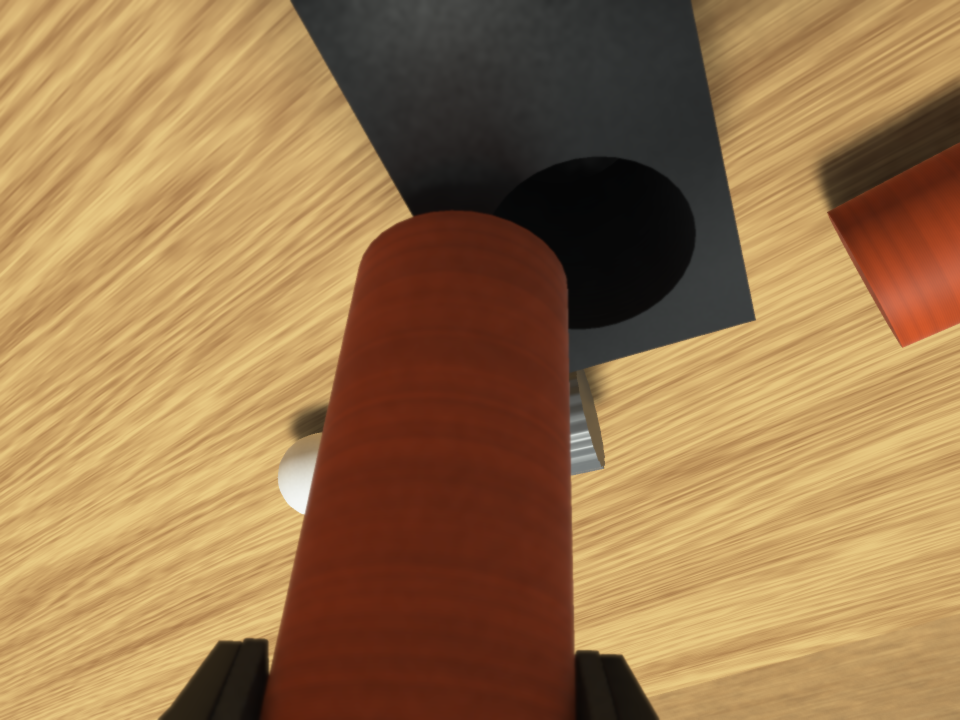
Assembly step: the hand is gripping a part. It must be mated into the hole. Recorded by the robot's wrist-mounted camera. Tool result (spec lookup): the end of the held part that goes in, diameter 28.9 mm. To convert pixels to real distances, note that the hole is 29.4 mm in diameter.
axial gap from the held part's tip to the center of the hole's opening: 0.4 cm

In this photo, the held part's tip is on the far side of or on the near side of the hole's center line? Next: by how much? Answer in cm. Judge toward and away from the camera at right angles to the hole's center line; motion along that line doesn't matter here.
far side, 0.2 cm

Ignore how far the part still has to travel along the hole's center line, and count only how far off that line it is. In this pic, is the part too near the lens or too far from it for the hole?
Too far
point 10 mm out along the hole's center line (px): [596, 298]
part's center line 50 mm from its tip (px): [425, 669]

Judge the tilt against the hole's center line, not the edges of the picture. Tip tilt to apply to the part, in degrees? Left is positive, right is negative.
+4.3°
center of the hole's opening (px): [588, 251]
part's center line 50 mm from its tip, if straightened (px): [455, 645]

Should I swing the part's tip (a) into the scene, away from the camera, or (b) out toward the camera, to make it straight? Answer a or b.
a

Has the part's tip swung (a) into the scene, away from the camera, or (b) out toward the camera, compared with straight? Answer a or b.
b
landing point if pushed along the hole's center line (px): [462, 272]
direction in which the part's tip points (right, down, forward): [0.06, -0.79, 0.61]
